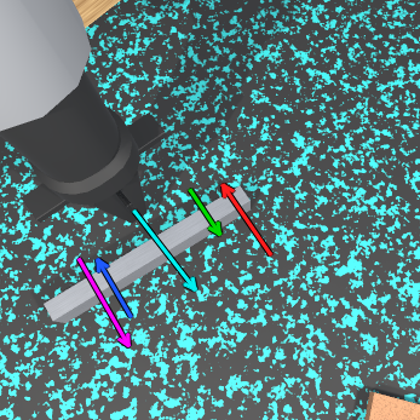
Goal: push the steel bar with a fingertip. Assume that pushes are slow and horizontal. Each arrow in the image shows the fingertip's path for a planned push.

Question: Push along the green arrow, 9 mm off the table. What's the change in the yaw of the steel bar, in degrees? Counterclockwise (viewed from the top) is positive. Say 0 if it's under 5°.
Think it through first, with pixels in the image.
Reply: The push goes from [190, 190] to [219, 233].
In the image, it goes mostly down.
The center of mass is at [153, 253].
The push's line passes right of the center of mass.
Pushing down, right of the center of mass, turns it clockwise.
Answer: -18
